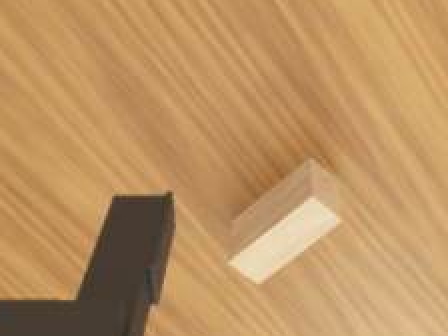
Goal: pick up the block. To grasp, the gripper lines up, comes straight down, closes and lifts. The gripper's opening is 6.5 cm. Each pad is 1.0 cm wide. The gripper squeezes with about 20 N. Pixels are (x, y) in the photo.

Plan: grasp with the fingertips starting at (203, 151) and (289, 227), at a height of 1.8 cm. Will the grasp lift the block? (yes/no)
no
